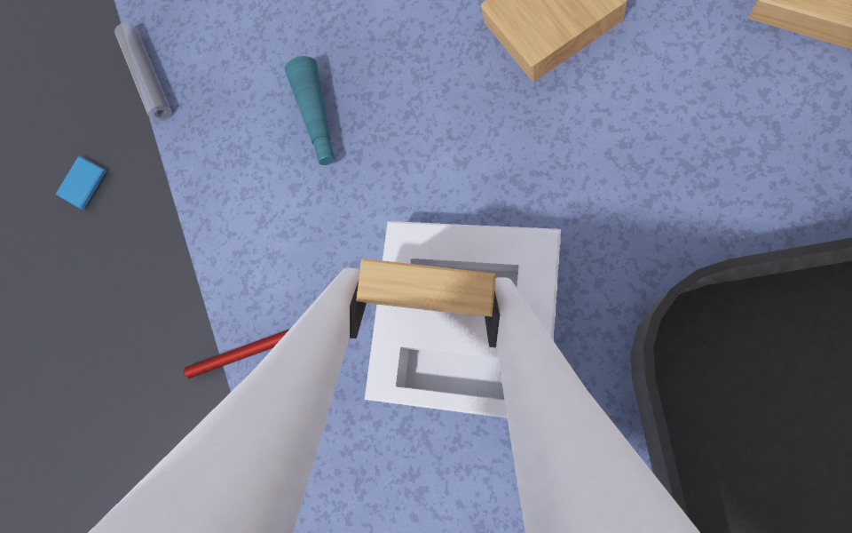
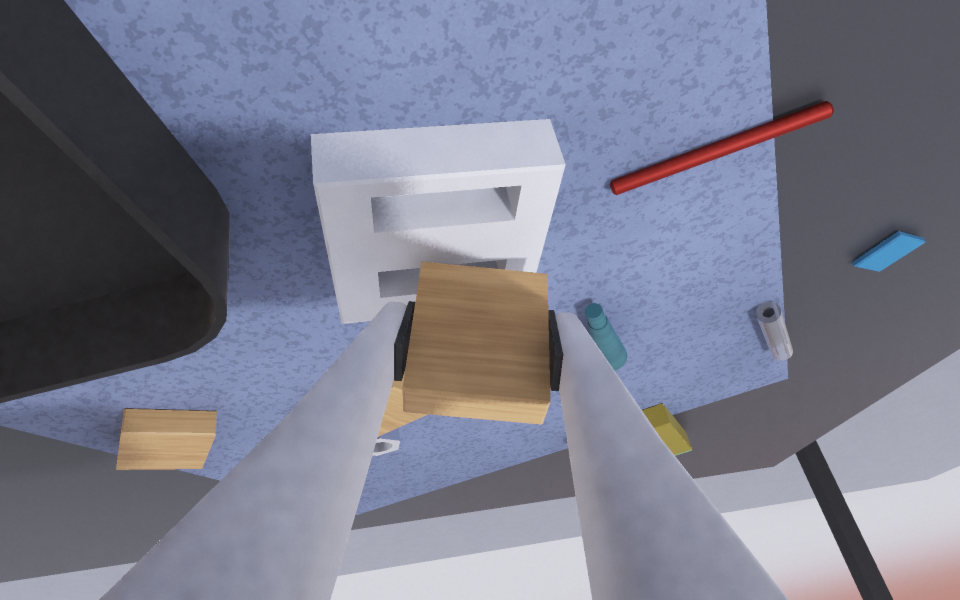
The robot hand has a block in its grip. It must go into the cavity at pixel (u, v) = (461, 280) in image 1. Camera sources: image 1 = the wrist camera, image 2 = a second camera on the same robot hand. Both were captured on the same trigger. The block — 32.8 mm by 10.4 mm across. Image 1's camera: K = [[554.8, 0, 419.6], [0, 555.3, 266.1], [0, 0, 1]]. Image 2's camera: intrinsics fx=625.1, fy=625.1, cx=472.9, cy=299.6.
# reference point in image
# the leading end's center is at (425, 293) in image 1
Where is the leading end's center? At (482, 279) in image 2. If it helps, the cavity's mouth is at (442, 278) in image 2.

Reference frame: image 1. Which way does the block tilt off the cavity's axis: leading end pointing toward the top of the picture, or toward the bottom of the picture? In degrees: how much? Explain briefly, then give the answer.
Leading end at (425, 293)
30 mm back along its center line: (426, 288)
If it were straight, that would be at (400, 273)
The difference has a component of 15.6 px toward the bottom of the picture
At about 3.82 px/mm, that's 15.6 / 3.82 = 4.1 mm
Its rear end leans asin(4.1 / 30) = 8° that way, so its leading end points toward the top of the picture
=> Up, 8°

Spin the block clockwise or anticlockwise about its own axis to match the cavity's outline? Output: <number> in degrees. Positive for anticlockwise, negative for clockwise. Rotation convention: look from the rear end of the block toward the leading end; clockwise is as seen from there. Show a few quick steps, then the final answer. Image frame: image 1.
Across its leading end, its midline runs from (375, 287) to (476, 298)
Matched to the cavity, that would run from (375, 288) to (476, 298)
So it's rolled about 1° clockwise
=> 1

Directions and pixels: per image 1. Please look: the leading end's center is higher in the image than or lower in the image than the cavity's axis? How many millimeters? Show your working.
Leading end at (425, 293), cavity at (461, 280)
Gap along the axis ≈ 5.2 mm
Pushed straight in, it lands at (429, 295)
Its miss has a component of 13.8 px toward the bottom of the picture
Scale that way ≈ 3.1 px/mm
Offset = 13.8 / 3.1 = 4.5 mm
=> Lower, 4.5 mm

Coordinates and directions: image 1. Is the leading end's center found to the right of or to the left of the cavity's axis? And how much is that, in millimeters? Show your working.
Leading end at (425, 293), cavity at (461, 280)
Gap along the axis ≈ 5.2 mm
Pushed straight in, it lands at (429, 295)
Its miss has a component of 32.2 px to the left
Scale that way ≈ 3.1 px/mm
Offset = 32.2 / 3.1 = 10.4 mm
=> Left, 10.4 mm

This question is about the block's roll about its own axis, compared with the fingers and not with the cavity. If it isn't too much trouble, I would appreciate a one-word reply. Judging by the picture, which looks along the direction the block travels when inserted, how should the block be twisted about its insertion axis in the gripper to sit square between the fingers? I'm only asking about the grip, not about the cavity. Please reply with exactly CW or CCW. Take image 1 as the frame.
CCW

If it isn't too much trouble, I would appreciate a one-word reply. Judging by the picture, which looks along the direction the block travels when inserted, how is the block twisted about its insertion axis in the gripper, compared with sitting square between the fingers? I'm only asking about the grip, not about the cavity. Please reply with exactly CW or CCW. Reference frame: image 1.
CW

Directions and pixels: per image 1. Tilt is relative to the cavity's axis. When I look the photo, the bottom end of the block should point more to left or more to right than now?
right

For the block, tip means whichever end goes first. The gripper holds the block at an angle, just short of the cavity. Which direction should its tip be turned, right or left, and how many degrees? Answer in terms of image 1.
Right, 13 degrees
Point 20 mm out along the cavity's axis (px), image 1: (450, 267)
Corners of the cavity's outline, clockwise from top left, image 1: (410, 258), (518, 264), (515, 304), (406, 296)
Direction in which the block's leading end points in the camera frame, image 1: [0.01, 0.08, 1.00]
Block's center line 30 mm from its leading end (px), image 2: (476, 374)
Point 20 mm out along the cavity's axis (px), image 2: (454, 342)
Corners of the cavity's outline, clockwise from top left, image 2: (377, 272), (507, 259), (502, 285), (380, 298)
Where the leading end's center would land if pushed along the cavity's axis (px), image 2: (479, 263)

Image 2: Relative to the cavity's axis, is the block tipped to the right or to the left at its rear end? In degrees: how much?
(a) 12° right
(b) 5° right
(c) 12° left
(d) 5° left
c
